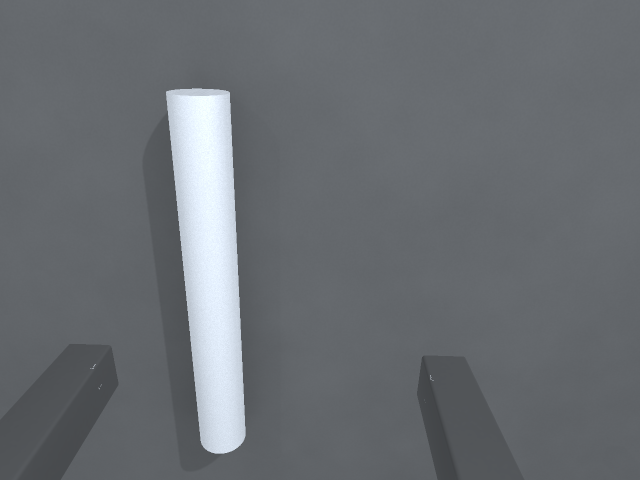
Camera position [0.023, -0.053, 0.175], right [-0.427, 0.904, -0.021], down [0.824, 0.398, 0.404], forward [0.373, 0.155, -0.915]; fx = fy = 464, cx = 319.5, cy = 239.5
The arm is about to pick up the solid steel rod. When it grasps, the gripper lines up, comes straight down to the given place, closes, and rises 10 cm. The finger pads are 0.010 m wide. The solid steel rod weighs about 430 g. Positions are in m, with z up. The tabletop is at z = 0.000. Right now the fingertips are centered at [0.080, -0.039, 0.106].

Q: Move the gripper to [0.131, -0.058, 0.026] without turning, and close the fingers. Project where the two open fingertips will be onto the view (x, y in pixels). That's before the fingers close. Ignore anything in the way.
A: [118, 307] and [269, 312]

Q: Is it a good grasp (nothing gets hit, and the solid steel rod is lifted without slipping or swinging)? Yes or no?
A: No

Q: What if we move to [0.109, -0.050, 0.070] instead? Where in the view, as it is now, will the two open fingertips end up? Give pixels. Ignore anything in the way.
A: [101, 341] and [307, 348]

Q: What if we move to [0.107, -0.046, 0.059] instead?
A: [136, 319] and [326, 326]
